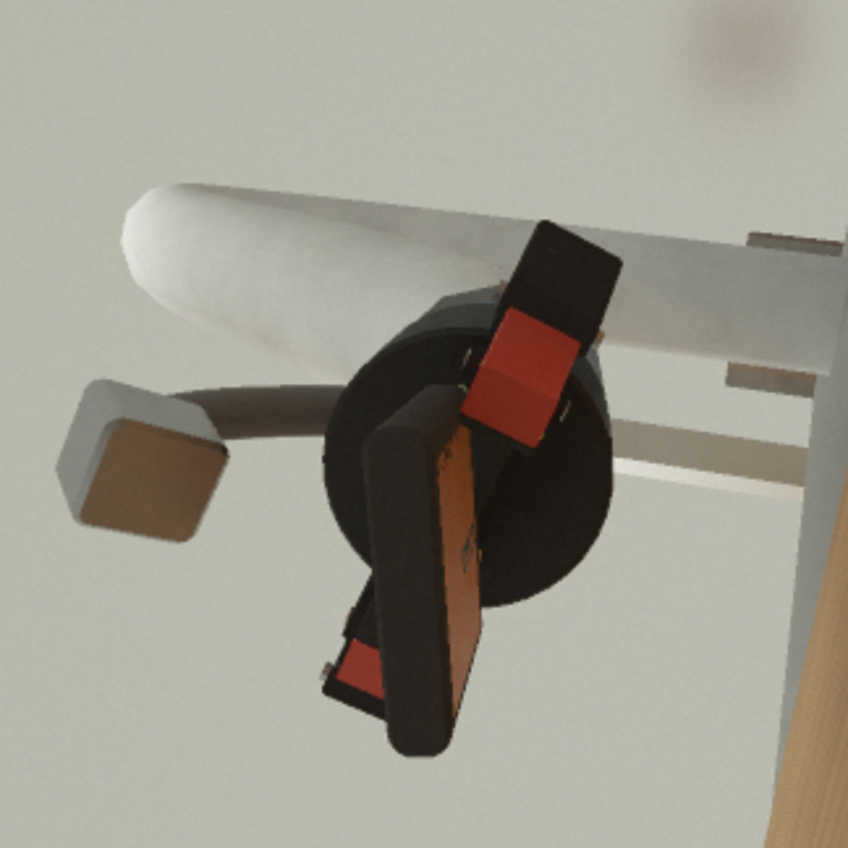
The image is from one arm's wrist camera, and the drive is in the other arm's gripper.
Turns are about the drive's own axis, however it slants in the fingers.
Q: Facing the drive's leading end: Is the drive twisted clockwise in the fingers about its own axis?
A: No
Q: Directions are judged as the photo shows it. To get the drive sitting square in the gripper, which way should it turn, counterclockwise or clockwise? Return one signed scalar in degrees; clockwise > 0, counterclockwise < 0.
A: 28
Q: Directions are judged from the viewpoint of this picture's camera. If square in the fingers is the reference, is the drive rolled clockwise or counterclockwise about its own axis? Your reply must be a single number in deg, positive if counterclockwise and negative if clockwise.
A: 28
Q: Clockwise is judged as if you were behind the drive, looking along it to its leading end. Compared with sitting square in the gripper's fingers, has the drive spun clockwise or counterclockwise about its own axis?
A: Clockwise
